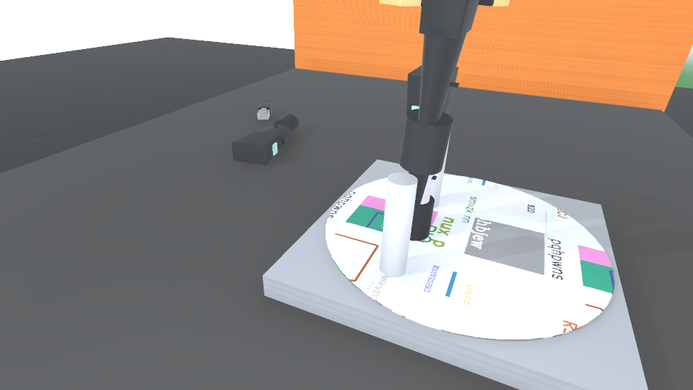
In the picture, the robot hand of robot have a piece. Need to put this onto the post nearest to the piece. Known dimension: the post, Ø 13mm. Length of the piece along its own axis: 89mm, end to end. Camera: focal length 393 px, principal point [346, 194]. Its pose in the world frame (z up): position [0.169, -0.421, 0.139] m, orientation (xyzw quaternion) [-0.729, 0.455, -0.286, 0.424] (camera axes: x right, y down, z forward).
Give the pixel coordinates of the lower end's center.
[420, 165]

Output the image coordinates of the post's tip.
[402, 178]

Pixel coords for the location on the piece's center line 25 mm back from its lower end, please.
[431, 108]

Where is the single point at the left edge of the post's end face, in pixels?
[387, 177]

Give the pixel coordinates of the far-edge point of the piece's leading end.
[421, 155]

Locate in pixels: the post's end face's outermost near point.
[401, 185]

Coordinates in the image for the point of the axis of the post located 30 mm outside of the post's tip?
[410, 110]

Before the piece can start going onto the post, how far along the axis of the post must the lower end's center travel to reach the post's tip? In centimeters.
0.65 cm

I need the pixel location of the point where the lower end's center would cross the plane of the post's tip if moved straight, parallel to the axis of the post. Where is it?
[418, 178]

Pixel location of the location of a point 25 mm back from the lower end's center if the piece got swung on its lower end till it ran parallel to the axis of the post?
[428, 107]

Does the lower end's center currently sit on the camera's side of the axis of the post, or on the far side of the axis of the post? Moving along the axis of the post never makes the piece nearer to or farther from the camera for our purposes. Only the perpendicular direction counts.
Far side

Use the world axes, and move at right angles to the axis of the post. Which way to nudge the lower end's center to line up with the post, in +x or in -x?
-x

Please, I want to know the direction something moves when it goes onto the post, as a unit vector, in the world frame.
[0.00, 0.00, -1.00]

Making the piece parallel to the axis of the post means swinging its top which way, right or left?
Left

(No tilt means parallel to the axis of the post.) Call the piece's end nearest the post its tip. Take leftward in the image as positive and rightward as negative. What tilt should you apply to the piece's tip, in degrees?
-3°

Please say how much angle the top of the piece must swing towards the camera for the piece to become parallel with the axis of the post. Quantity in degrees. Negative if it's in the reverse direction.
-3

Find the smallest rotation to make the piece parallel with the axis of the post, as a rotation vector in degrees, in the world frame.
[-4, 2, 0]
